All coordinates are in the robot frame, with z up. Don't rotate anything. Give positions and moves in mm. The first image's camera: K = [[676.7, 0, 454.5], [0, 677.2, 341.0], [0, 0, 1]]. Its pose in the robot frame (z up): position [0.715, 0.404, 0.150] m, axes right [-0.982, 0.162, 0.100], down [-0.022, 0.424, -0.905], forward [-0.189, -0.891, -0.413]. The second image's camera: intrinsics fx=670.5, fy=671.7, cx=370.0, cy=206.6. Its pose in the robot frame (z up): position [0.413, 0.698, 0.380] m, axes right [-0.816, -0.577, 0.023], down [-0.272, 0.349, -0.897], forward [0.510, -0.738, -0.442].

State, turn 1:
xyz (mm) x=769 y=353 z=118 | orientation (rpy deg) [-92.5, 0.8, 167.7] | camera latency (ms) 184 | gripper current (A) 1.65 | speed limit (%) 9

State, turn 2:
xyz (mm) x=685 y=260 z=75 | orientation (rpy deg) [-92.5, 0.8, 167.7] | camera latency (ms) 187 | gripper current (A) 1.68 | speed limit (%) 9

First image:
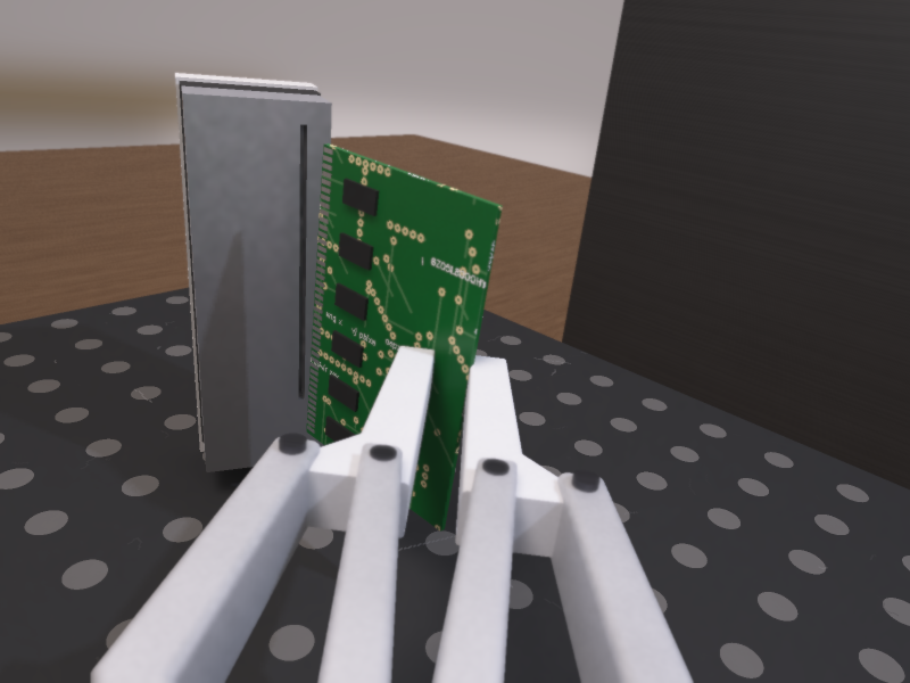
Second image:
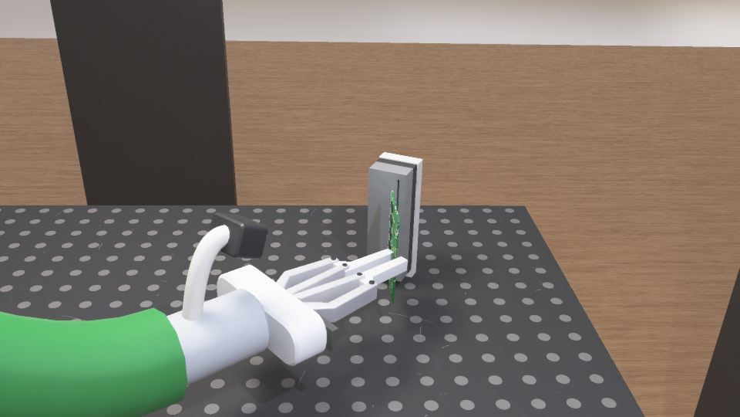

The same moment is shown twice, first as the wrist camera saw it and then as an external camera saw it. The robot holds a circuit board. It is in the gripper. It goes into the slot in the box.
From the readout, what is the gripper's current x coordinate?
685

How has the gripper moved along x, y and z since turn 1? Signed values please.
x=-84 y=-93 z=-43
